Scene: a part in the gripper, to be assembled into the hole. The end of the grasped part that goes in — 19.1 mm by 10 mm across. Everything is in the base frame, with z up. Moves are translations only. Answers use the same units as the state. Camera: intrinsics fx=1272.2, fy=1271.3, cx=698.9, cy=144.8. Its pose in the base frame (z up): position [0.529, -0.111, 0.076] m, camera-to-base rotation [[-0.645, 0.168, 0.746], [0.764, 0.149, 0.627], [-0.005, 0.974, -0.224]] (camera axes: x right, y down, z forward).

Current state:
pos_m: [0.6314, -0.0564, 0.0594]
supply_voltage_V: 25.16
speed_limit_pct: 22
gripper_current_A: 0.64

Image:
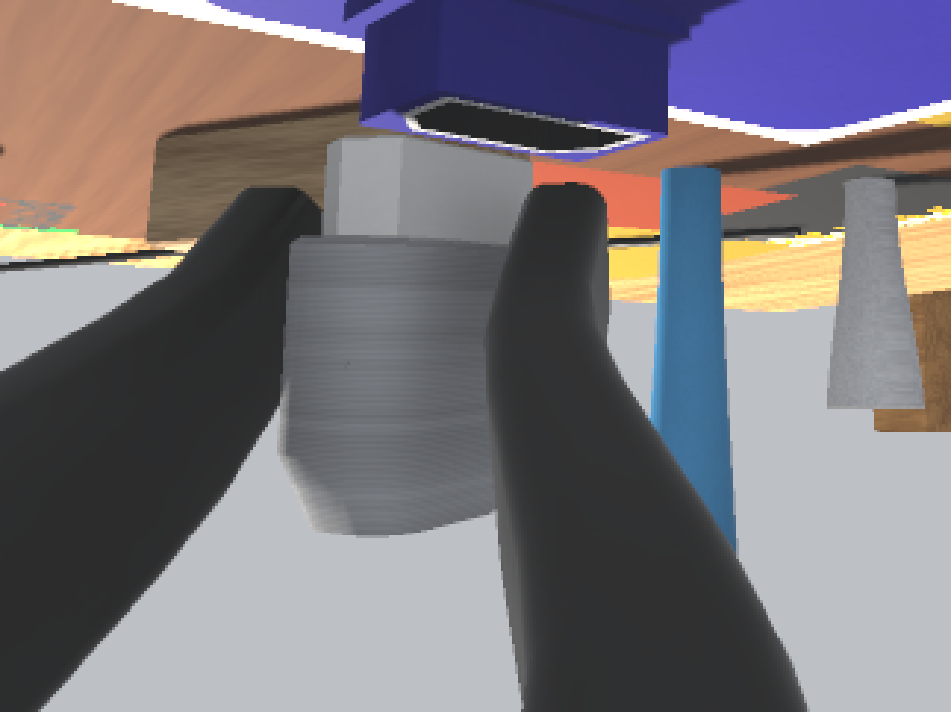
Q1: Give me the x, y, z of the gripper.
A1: [0.6314, -0.0564, 0.0594]
